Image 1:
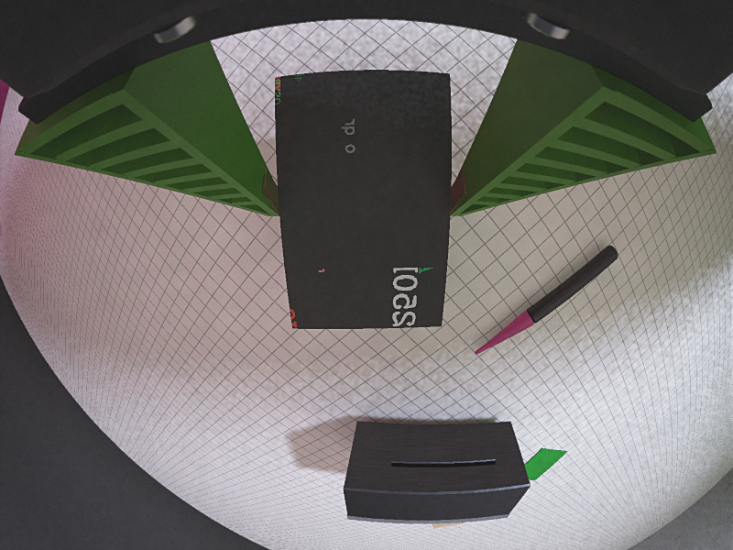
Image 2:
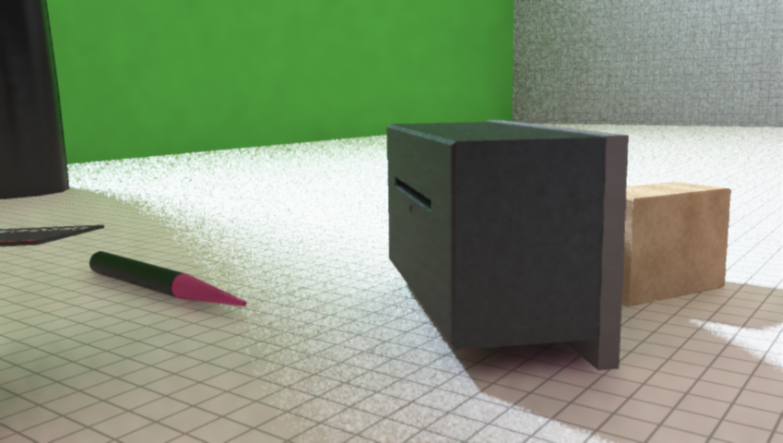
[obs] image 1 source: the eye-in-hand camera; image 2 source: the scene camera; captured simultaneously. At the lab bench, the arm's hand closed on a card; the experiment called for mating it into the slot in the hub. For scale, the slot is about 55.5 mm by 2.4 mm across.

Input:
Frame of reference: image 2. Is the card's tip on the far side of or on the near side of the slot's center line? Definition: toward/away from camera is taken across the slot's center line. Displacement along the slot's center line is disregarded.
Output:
Near side
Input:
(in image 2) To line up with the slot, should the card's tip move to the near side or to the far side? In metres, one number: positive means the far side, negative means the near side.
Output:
+0.039
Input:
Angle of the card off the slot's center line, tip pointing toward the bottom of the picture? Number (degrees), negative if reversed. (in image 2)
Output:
0
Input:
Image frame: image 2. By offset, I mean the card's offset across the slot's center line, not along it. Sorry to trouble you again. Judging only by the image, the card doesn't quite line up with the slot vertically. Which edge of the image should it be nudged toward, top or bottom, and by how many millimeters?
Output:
Top, 7 mm
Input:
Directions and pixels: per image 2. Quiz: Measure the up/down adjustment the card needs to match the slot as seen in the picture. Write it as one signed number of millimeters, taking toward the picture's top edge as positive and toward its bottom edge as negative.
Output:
+7 mm
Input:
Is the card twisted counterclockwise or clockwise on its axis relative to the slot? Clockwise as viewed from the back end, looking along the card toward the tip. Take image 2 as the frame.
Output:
Counterclockwise
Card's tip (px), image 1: (366, 328)
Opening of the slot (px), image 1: (445, 464)
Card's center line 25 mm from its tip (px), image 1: (365, 261)
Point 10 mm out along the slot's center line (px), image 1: (448, 454)
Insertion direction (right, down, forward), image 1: [0.02, 0.94, 0.34]
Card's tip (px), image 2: (77, 233)
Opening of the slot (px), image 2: (410, 192)
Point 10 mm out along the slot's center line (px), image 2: (376, 193)
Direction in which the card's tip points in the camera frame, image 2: [0.99, -0.04, 0.16]
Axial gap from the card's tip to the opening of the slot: 0.083 m
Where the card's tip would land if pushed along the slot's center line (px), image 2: (441, 217)
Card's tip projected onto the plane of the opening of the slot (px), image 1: (369, 461)
